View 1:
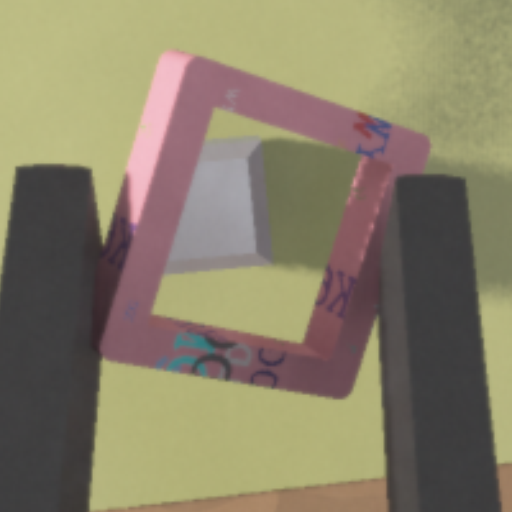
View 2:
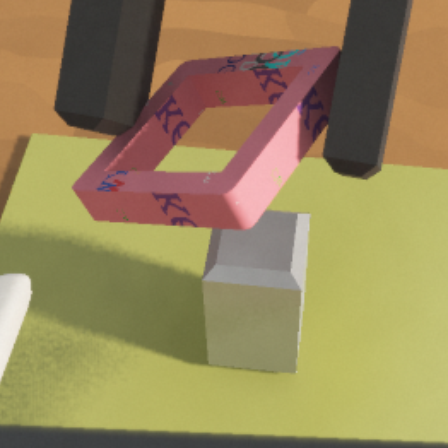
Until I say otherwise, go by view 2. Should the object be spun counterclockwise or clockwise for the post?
Counterclockwise
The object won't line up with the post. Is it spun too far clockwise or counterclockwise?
It's spun 23° too far clockwise.
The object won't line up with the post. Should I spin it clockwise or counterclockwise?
Spin it 23° counterclockwise.
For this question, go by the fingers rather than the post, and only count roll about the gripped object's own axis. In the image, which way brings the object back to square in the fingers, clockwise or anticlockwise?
anticlockwise
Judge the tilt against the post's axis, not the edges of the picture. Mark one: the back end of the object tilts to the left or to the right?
left
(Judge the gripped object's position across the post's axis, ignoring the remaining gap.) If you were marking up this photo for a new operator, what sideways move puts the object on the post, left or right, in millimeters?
Right, 5 mm
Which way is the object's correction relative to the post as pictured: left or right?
Right
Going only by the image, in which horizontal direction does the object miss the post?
Leftward
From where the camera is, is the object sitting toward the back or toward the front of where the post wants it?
back
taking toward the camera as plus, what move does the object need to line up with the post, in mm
+2 mm
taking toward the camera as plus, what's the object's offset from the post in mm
-2 mm
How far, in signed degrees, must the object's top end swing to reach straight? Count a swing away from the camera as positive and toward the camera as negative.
-15°
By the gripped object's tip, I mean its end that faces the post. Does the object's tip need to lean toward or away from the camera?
It needs to lean away from the camera.
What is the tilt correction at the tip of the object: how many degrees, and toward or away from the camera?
15° away from the camera
